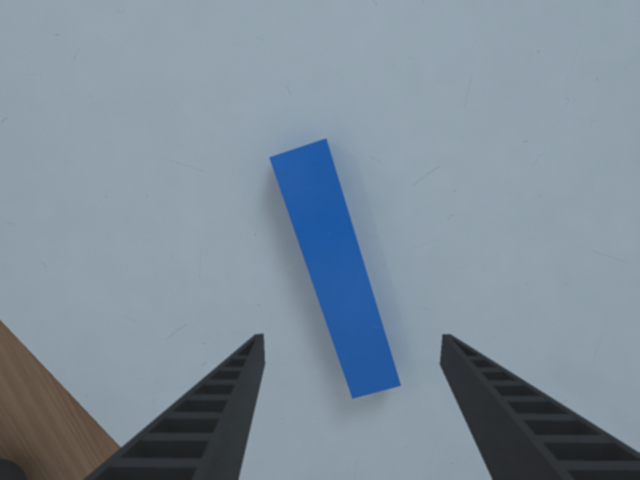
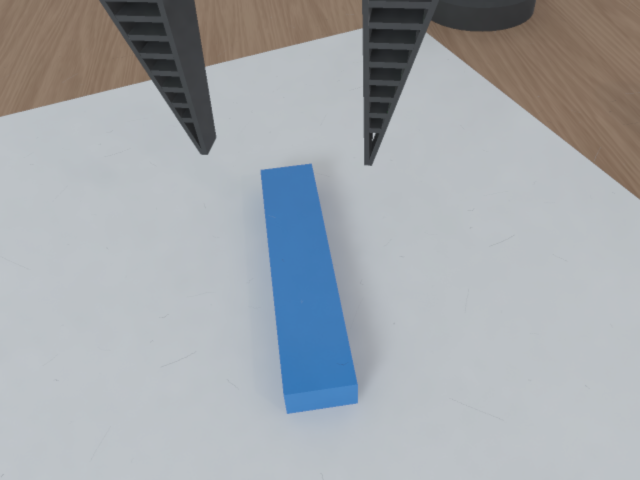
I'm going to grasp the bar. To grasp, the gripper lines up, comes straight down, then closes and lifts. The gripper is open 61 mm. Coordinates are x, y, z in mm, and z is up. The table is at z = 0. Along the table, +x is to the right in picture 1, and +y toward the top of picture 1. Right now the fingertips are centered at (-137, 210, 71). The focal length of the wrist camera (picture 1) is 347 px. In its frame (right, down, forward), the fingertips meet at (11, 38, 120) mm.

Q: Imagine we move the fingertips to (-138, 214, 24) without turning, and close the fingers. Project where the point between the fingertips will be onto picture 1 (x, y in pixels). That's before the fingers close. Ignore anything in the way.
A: (341, 286)

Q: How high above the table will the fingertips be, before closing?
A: 24 mm

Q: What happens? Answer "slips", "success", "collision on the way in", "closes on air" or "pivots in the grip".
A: closes on air
